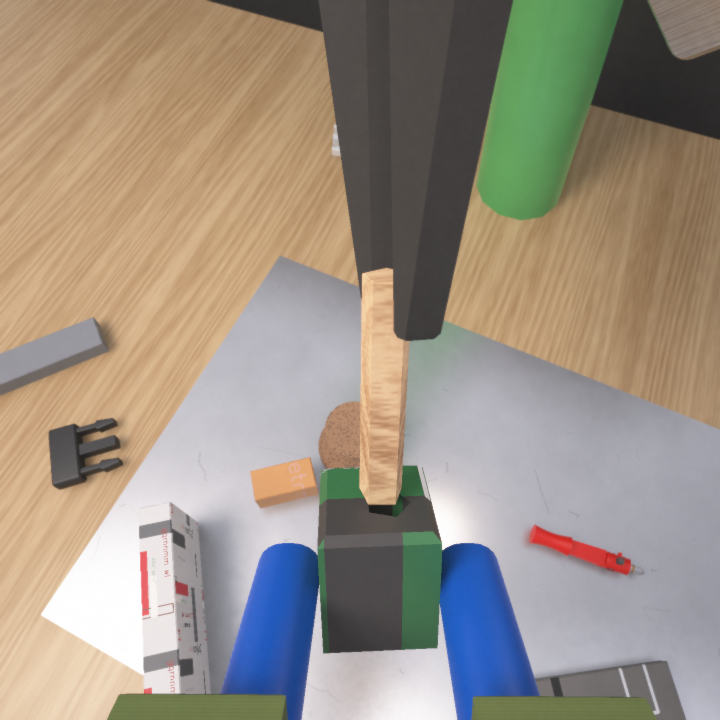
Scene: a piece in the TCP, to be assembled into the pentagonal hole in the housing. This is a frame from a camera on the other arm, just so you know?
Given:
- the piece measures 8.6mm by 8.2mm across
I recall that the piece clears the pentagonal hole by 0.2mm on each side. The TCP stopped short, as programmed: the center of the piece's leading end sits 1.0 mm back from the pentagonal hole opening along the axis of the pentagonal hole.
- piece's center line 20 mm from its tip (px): x=383, y=407

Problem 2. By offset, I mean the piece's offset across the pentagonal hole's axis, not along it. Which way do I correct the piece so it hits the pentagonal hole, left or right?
right

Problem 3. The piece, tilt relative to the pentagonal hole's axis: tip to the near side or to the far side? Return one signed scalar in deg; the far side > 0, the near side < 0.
+4
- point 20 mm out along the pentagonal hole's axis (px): x=387, y=413

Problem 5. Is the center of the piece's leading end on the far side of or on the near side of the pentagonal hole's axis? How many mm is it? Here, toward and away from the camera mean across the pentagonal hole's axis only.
1.8 mm to the far side

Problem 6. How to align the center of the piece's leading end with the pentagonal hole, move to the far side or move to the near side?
near side
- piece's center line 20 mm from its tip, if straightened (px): x=380, y=404

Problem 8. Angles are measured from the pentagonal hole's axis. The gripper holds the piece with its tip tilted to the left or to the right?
The tip is tilted to the left.

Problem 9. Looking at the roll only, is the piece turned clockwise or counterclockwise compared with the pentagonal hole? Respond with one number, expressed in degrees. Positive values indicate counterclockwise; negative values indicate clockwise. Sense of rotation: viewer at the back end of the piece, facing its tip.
+17

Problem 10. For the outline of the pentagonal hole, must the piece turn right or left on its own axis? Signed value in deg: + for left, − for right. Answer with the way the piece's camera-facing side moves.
+17
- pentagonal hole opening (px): x=387, y=503
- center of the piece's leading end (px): x=380, y=493
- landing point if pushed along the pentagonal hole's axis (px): x=380, y=497
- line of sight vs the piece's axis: 50 degrees
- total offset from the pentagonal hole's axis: 2.2 mm
